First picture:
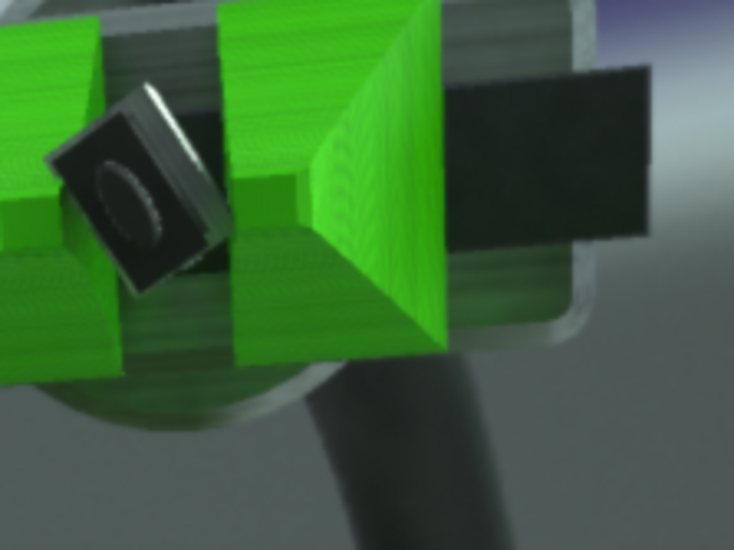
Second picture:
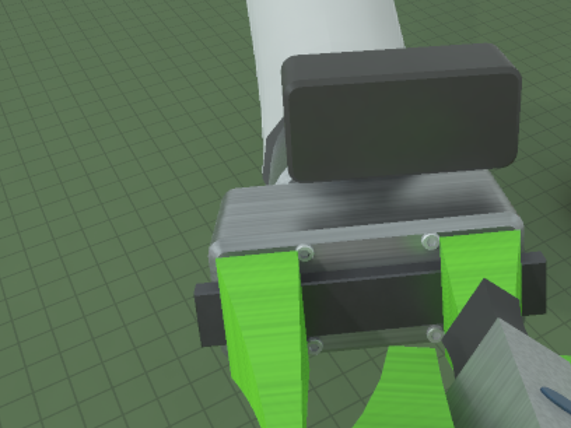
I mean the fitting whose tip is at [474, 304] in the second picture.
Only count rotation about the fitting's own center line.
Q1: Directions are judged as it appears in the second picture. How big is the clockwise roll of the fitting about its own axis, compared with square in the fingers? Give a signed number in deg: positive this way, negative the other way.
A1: 30
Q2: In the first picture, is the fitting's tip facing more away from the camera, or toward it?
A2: toward
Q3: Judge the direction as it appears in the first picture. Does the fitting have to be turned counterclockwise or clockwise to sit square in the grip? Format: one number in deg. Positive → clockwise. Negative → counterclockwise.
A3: 30
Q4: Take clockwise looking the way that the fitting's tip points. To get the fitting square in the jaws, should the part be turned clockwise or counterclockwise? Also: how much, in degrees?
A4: 30 degrees counterclockwise
